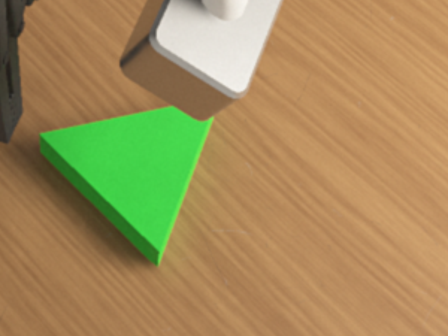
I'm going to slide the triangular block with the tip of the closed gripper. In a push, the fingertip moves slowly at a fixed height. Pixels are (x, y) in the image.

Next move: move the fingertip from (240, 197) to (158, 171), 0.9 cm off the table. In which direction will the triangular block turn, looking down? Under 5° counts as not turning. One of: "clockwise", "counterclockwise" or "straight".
straight

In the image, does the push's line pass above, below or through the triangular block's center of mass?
Through it

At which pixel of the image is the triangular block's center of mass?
(138, 167)

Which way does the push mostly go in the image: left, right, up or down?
left
